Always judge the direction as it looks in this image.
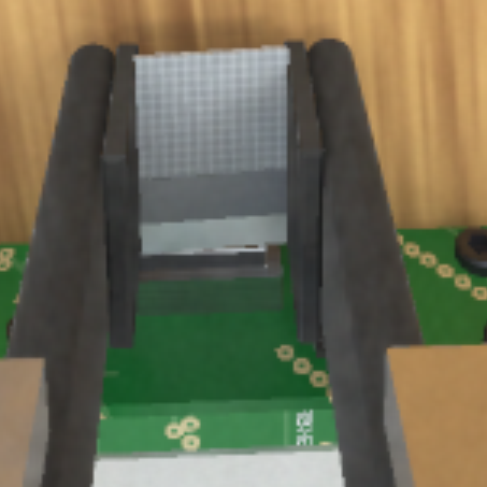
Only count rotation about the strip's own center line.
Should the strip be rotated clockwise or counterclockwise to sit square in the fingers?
Clockwise
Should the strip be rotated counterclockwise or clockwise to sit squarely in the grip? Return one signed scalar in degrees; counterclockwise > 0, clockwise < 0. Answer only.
-3.6
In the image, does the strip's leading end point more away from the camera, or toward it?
Away
